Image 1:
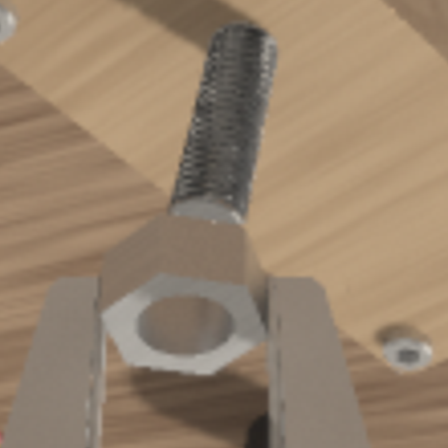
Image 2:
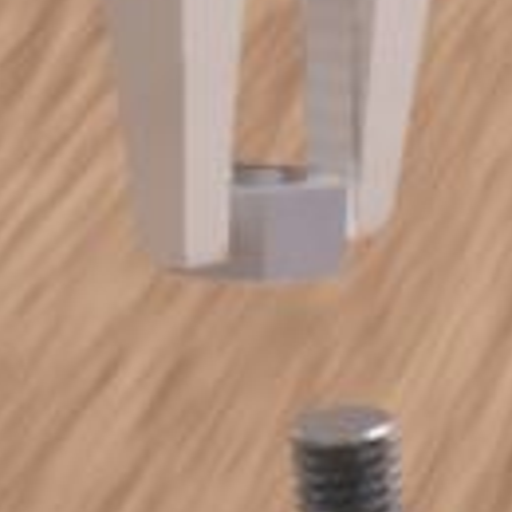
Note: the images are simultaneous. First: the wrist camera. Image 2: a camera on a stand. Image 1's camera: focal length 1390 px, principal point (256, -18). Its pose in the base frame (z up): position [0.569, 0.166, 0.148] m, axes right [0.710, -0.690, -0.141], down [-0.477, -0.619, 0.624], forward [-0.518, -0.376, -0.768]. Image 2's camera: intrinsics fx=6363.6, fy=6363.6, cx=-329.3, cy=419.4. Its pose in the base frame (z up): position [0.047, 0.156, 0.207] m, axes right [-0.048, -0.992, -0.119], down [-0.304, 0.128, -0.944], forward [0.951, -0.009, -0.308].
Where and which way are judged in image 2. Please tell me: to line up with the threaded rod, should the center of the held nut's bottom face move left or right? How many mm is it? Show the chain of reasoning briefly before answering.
Leading end at (249, 269), threaded rod at (342, 421)
Gap along the axis ≈ 10.7 mm
Pushed straight on, it lands at (262, 408)
Its miss has a component of 77.8 px left
Scale that way ≈ 13.78 px/mm
Offset = 77.8 / 13.78 = 5.6 mm
Final answer: 5.6 mm right
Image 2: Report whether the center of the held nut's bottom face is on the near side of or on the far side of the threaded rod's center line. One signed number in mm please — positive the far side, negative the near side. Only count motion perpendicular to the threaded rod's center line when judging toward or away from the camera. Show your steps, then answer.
Image 2: leading end at (249, 269), threaded rod at (342, 421)
Image 1: leading end at (185, 263), threaded rod at (204, 226)
Let g be the gap along the axis, d the offset away from image 2's camera, and s the offset to the right in image 2
s ≈ -5.6 mm
In image 2 it looks 11.6 mm out along the axis: 0.95 g + 0.32 d = 11.6
In image 1 it looks 3.5 mm out along the axis: 0.77 g - 0.47 d + 0.44 s = 3.5
Solving: g = 10.6 mm, d = 4.7 mm
Final answer: 4.7
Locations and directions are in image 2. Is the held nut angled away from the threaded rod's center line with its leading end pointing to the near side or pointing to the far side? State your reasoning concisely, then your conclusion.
If it were straight, the held nut would be seen about 73° from end-on
It's seen about 80° from end-on
Its back end leans 80 - 73 = 7° to the far side, so its leading end points to the near side
Final answer: near side
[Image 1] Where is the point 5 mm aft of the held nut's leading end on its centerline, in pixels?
(185, 309)
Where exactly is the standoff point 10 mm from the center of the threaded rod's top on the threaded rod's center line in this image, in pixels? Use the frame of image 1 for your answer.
(186, 308)
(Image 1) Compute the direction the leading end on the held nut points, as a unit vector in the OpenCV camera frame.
[-0.03, -0.64, 0.77]
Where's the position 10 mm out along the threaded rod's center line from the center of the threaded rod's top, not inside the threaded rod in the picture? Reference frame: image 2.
(330, 290)
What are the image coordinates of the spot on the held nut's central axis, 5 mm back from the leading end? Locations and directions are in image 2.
(250, 202)
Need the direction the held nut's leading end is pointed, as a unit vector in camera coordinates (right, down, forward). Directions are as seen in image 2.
[0.00, 0.98, 0.19]
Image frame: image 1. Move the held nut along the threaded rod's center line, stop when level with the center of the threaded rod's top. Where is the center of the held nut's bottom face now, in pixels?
(206, 175)
